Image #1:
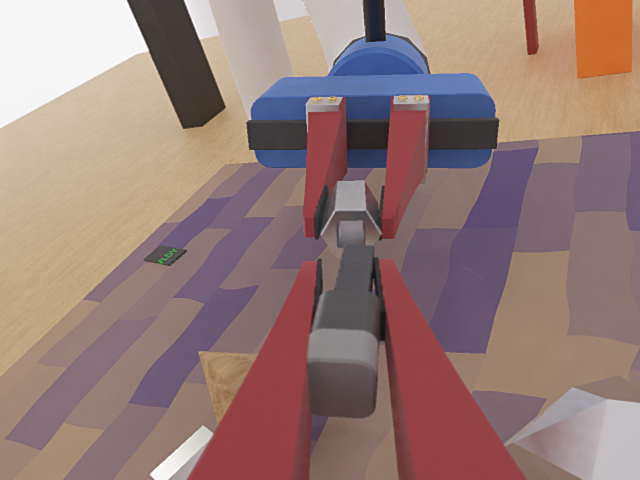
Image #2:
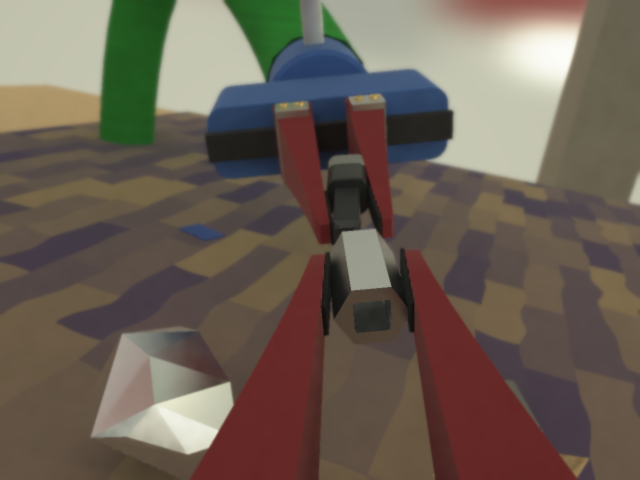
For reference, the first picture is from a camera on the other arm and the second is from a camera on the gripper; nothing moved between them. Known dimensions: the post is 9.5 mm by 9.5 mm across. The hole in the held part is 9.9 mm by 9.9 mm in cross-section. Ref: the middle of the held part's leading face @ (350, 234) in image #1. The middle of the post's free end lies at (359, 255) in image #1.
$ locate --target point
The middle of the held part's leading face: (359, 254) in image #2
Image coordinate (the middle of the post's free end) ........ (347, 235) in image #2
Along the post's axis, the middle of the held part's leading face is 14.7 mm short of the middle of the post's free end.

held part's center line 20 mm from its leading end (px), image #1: (351, 213)
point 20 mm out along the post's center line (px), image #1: (364, 228)
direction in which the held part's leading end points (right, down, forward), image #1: [-0.06, 0.40, -0.92]
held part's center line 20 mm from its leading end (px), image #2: (367, 291)
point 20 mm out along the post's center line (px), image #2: (346, 264)
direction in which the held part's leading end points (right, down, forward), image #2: [-0.04, -0.49, 0.87]
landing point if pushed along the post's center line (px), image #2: (359, 234)
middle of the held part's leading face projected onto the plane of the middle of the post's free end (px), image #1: (346, 254)
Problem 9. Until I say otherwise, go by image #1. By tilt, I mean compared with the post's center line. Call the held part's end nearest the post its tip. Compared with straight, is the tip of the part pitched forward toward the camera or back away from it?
The tip is pitched forward toward the camera.
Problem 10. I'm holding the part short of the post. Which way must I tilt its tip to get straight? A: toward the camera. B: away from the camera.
B
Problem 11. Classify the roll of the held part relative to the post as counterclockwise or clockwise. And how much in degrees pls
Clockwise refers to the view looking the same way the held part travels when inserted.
0°
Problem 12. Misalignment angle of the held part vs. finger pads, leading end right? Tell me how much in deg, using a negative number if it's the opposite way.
+5
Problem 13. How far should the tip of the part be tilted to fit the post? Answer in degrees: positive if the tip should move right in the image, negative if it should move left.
-4°
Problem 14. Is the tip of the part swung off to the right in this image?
Yes.
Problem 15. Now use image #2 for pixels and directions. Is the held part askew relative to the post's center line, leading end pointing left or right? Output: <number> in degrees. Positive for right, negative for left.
-5
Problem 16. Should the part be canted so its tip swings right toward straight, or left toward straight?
Right
